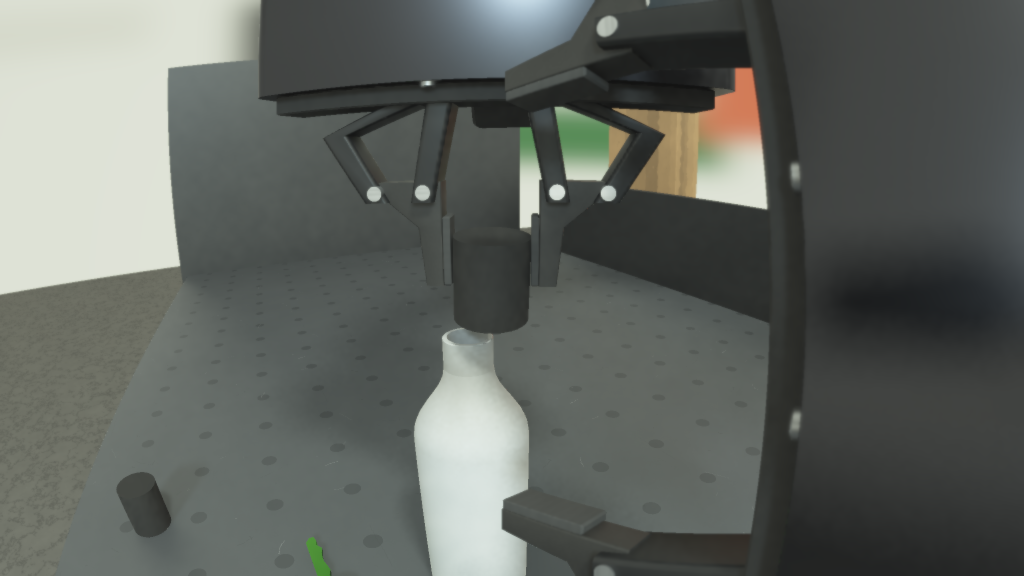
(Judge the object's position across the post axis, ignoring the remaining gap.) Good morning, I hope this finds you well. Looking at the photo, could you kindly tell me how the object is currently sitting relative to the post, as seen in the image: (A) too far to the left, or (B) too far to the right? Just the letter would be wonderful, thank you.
B
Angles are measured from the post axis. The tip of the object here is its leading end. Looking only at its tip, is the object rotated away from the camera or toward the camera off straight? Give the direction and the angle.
Away from the camera, 4°
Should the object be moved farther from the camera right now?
Yes
